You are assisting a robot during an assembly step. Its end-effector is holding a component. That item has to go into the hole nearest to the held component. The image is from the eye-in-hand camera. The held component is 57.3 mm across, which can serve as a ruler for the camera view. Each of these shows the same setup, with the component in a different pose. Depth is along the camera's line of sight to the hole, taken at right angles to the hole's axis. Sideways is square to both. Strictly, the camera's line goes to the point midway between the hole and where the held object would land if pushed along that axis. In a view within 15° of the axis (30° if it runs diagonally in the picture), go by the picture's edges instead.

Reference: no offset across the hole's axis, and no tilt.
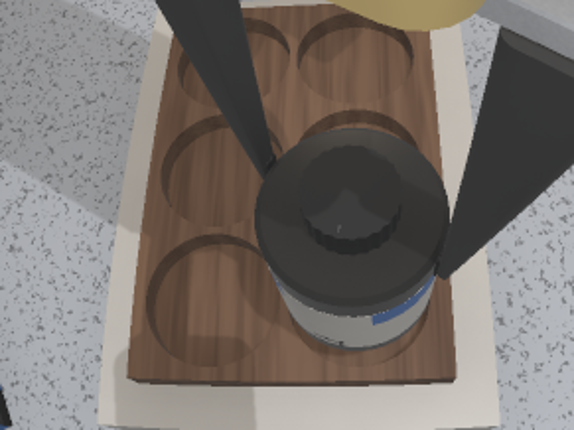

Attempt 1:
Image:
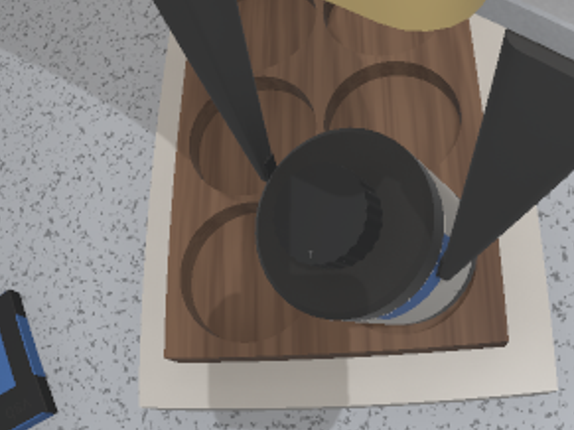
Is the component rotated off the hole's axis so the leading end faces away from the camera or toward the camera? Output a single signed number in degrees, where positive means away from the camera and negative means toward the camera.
5
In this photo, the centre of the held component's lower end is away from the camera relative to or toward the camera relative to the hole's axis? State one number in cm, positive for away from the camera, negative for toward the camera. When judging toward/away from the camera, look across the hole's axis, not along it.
0.09
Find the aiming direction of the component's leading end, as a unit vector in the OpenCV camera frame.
[0.35, 0.19, 0.92]

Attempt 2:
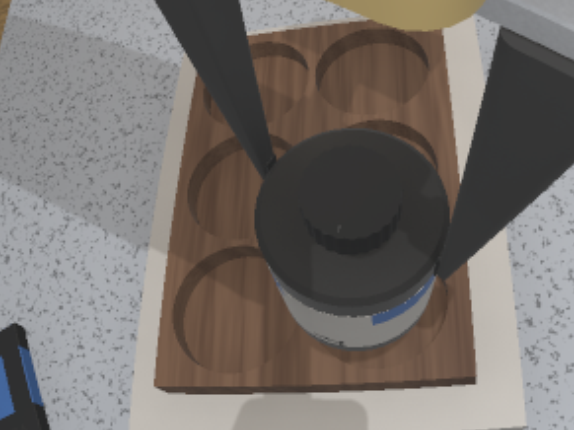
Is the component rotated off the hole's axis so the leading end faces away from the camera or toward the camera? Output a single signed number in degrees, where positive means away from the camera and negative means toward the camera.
6
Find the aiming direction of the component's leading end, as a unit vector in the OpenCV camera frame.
[0.00, 0.41, 0.91]

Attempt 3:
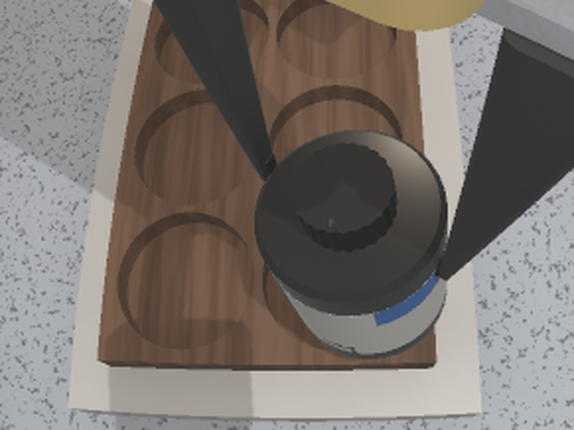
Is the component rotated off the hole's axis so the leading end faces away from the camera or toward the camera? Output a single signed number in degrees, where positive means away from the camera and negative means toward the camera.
-5
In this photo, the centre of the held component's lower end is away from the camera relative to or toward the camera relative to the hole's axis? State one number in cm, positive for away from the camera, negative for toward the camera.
-0.87
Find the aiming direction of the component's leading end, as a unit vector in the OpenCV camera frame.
[0.10, 0.46, 0.88]

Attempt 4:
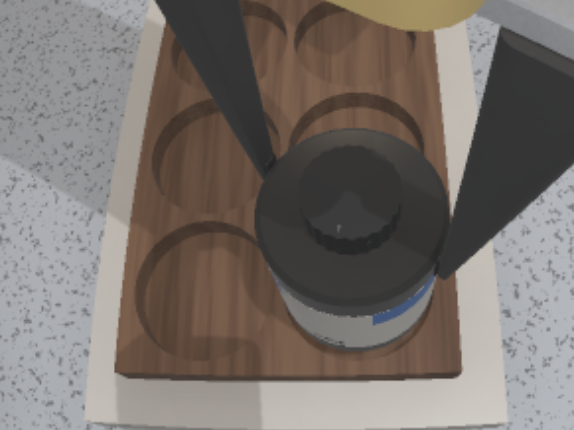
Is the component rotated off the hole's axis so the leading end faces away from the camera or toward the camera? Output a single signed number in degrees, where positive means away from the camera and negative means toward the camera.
0
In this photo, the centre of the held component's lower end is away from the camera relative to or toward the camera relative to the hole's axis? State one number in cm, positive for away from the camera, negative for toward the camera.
-0.01
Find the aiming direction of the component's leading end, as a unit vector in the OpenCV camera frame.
[0.00, 0.41, 0.91]

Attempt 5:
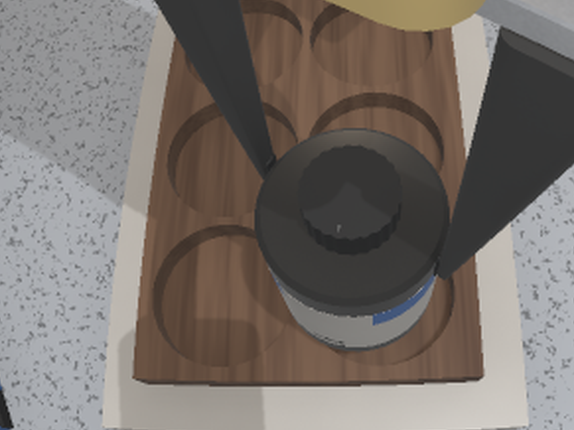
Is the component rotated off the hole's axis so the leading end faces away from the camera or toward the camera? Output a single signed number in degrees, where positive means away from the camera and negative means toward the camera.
-1
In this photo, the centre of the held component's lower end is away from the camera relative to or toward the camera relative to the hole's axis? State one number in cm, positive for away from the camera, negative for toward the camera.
0.27
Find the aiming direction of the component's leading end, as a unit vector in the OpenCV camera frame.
[0.01, 0.41, 0.91]
